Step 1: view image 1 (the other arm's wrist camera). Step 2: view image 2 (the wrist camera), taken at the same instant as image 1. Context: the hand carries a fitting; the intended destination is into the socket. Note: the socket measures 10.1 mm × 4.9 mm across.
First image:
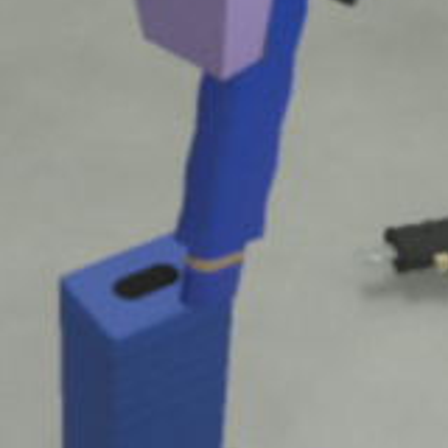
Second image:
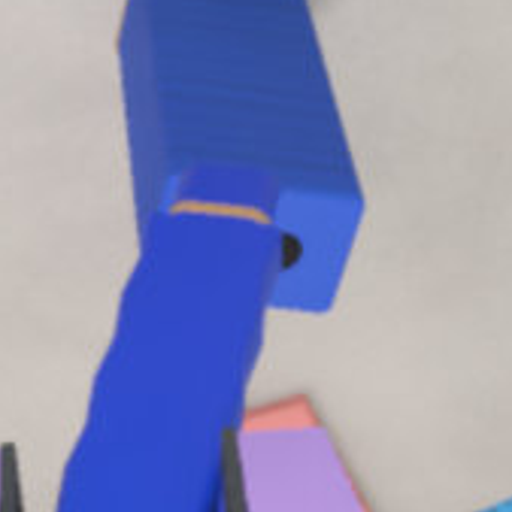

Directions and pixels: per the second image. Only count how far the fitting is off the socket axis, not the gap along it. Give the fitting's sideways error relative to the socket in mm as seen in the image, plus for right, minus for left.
-1 mm
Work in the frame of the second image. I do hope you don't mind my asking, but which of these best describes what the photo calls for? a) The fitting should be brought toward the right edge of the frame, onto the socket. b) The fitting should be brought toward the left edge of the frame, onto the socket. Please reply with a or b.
a
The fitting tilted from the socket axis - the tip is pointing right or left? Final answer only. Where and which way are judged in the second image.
Right
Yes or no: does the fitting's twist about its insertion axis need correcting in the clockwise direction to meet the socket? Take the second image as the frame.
Yes
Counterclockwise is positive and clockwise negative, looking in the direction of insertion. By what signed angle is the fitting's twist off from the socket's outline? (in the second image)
+14°
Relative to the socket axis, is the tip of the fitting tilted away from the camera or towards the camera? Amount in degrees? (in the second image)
Towards, 3°
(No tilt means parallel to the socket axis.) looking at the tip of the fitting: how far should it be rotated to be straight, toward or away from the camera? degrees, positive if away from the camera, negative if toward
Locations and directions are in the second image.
+3°
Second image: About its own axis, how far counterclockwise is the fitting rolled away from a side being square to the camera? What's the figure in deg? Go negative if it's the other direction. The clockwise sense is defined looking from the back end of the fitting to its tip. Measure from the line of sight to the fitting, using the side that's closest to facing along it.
13
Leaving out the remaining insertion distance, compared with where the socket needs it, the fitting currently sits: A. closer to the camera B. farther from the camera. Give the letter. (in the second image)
A
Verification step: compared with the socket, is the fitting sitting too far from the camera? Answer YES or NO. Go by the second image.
NO
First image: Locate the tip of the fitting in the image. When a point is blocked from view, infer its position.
[207, 297]
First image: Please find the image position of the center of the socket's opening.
[146, 281]
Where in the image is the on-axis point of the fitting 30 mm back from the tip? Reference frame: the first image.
[246, 86]
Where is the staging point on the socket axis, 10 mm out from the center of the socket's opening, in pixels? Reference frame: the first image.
[147, 224]
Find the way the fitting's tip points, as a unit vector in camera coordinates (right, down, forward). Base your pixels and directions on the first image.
[-0.15, 0.87, 0.47]
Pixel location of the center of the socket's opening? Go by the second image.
[253, 248]
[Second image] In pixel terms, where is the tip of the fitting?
[230, 182]
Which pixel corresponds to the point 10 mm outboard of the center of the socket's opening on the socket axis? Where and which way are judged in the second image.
[265, 311]
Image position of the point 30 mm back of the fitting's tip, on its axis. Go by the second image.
[165, 411]
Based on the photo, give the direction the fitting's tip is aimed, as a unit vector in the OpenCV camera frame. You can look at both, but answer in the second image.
[0.22, -0.70, 0.68]
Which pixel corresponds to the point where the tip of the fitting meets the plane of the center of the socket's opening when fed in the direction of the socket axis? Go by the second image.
[229, 173]
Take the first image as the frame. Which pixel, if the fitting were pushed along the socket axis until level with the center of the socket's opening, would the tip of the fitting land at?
[207, 306]
